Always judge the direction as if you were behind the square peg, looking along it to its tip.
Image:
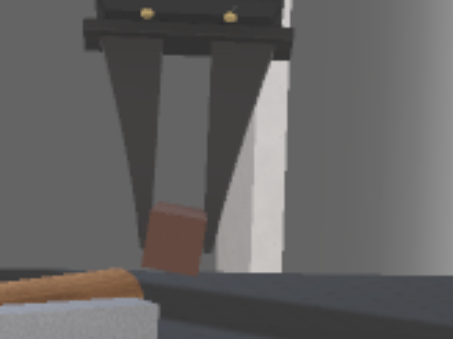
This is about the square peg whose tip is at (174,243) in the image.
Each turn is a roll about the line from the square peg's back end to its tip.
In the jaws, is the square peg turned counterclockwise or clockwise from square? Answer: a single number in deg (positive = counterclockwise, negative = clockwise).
7
